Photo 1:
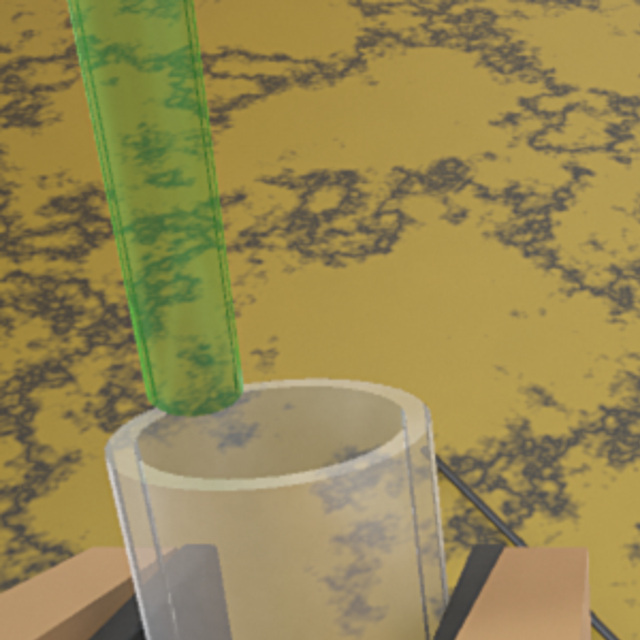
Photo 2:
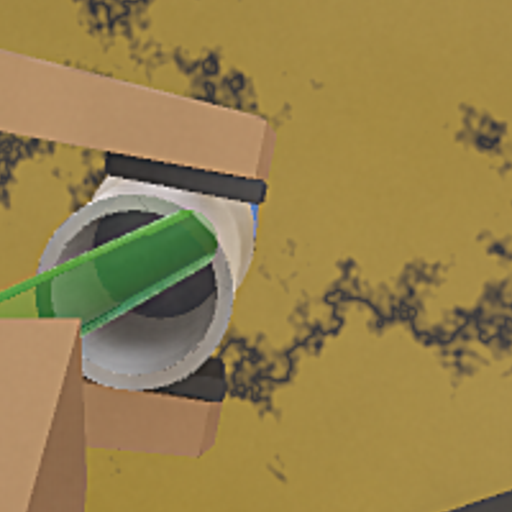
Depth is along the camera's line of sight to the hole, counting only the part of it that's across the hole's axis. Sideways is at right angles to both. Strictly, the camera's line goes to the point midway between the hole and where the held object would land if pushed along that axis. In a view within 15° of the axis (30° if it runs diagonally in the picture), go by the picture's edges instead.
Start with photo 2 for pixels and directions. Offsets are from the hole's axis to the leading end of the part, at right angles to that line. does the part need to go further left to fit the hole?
yes
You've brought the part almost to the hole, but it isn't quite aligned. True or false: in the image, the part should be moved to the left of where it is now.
True
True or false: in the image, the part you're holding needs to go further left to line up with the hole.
True
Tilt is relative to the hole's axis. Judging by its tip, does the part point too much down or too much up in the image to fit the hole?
up
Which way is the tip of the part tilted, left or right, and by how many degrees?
Right, 19 degrees
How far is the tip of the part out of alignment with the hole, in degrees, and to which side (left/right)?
19 degrees, right
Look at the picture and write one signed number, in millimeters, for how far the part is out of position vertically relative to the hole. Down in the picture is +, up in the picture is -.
-4.9 mm
